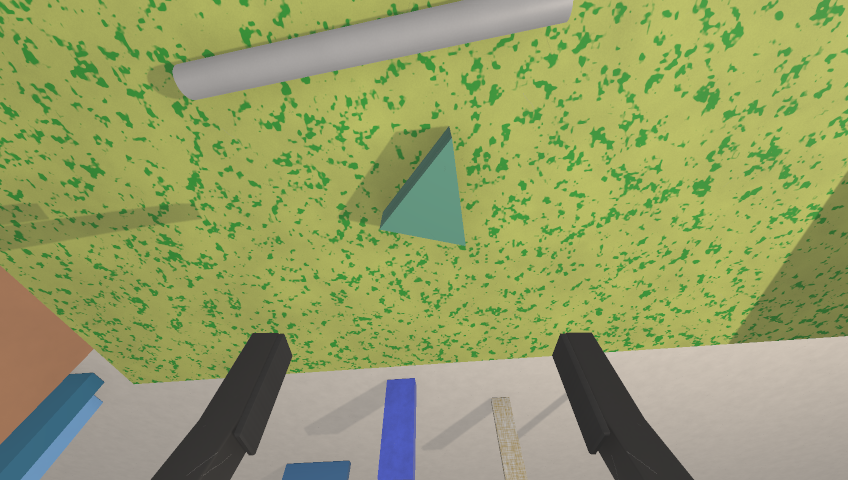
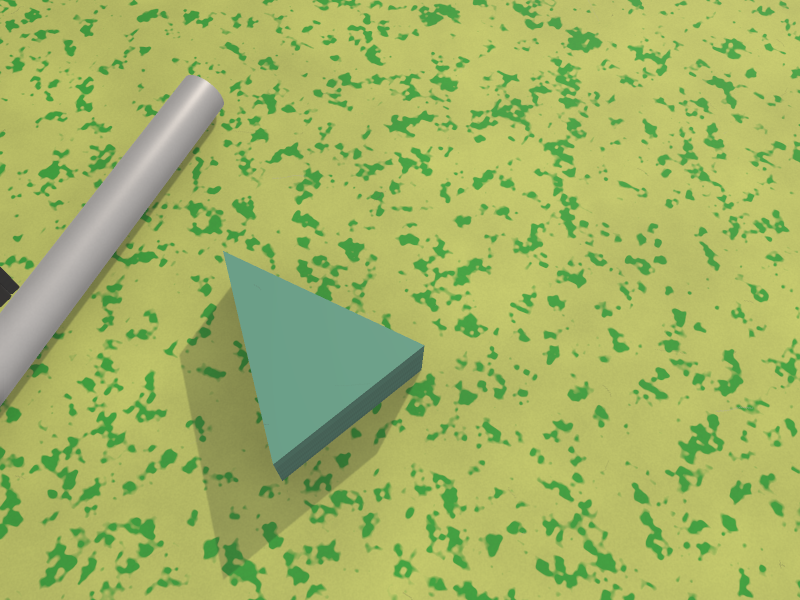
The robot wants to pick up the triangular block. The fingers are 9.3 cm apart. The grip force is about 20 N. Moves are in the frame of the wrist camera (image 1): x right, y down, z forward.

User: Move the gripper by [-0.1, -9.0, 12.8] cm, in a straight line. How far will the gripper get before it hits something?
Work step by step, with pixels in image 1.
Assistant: Path of the gripper's tip: [422, 344] to [422, 168]
Height above the table: 14.9 cm to -0.7 cm
After 14.9 cm, a finger hits the table at [489, 164].
Answer: About 14.9 cm

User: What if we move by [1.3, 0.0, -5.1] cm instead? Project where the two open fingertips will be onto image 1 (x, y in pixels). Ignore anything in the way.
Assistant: [246, 432] and [734, 431]

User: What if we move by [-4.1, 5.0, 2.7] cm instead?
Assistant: [219, 439] and [434, 438]

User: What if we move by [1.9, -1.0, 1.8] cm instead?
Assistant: [355, 305] and [584, 305]

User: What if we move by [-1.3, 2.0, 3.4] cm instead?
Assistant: [291, 364] and [495, 364]

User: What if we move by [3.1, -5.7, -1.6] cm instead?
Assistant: [371, 170] and [680, 170]

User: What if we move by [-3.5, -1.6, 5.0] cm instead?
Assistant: [260, 280] and [445, 280]

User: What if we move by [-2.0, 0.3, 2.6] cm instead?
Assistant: [266, 331] and [483, 331]

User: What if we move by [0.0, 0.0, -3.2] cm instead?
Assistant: [235, 385] and [607, 385]
